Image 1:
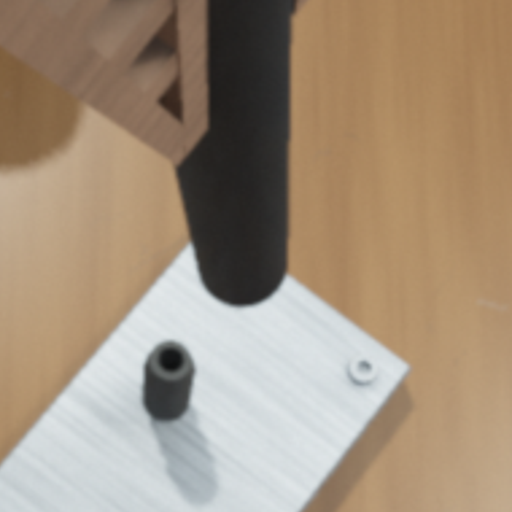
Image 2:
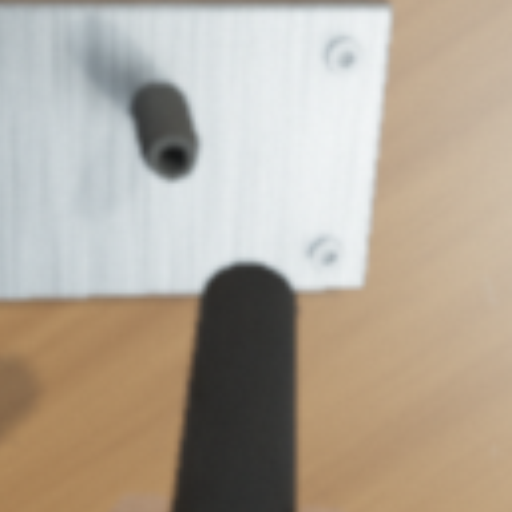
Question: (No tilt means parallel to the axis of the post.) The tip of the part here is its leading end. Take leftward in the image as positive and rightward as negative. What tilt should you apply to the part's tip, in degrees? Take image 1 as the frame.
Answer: 7.8°

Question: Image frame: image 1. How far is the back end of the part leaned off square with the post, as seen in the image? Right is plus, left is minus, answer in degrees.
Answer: -7.8°

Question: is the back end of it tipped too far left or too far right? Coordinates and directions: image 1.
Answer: left

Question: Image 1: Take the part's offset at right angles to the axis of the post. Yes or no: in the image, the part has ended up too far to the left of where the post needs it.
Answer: No

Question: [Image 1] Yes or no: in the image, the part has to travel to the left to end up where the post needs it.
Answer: Yes

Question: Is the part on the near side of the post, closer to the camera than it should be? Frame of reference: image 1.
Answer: No

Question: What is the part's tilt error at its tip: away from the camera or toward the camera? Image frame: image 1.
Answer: The tip is off by 8.4° away from the camera.

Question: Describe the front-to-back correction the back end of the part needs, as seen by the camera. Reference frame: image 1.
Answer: Leaning away from the camera
